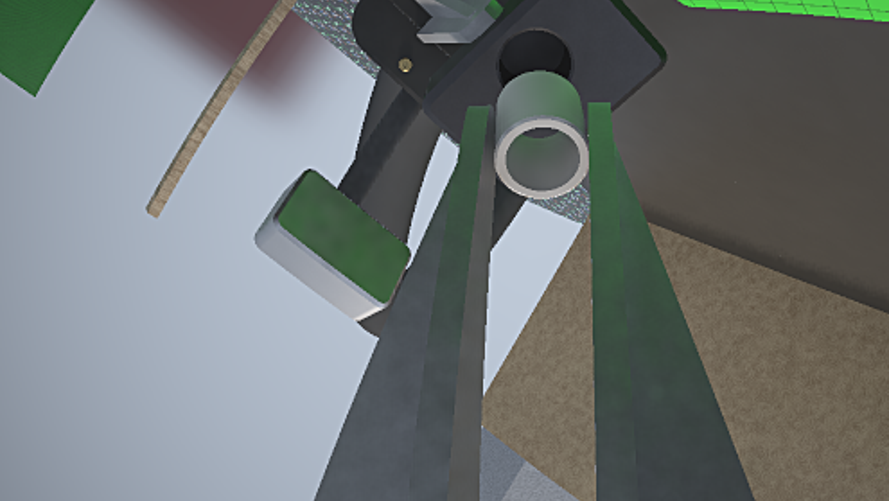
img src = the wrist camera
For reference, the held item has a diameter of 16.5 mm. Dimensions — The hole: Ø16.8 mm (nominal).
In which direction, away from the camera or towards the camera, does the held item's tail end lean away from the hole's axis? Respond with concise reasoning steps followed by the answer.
If it were straight, the held item would be seen about 21° from end-on
It's seen about 27° from end-on
Its tail end leans 27 - 21 = 6° away from the camera, so its leading end points towards the camera
Answer: away

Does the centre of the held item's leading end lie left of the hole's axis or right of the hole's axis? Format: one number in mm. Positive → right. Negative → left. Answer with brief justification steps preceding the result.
Leading end at (538, 110), hole at (535, 66)
Gap along the axis ≈ 25.3 mm
Pushed straight in, it lands at (531, 72)
Its miss has a component of 4.8 px left
Scale that way ≈ 4.33 px/mm
Offset = 4.8 / 4.33 = 1.1 mm
Answer: -1.1

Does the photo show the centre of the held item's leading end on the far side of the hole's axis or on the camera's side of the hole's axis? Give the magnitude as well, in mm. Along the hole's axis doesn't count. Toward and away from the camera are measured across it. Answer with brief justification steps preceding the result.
Leading end at (538, 110), hole at (535, 66)
Gap along the axis ≈ 25.3 mm
Pushed straight in, it lands at (531, 72)
Its miss has a component of 5.3 px away from the camera
Scale that way ≈ 4.13 px/mm
Offset = 5.3 / 4.13 = 1.3 mm
Answer: 1.3 mm to the far side

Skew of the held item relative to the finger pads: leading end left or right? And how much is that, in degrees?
5 degrees left

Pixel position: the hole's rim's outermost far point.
(542, 99)

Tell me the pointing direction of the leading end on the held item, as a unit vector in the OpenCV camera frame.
[-0.10, -0.53, 0.84]

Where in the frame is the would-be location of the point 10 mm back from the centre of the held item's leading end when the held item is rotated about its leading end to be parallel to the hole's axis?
(542, 129)

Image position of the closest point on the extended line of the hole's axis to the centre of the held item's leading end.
(543, 102)
